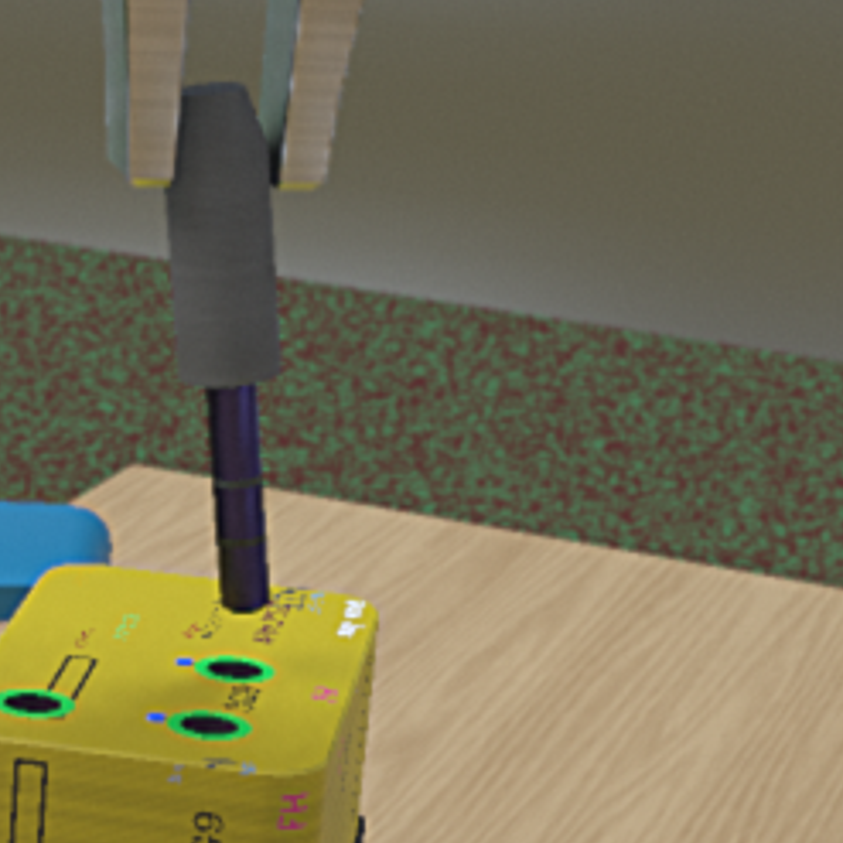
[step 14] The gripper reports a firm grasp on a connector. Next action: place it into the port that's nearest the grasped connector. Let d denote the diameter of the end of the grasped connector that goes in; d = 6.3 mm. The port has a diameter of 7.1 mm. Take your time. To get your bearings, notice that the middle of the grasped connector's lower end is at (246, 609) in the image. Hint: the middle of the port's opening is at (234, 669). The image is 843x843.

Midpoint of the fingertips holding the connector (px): (214, 178)
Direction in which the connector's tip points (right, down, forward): [0.09, 0.92, 0.38]
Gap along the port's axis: 8 mm
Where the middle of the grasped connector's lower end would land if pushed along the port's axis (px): (240, 667)
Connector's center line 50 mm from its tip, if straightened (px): (281, 206)

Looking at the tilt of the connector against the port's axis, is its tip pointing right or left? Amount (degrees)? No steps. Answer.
Right, 8.4°

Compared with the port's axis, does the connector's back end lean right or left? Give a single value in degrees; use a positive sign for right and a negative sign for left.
-8.4

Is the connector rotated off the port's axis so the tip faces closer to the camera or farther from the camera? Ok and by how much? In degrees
Farther, 1.4°

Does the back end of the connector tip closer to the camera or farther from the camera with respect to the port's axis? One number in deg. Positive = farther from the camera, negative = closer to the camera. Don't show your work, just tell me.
-1.4
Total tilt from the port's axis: 8.6°
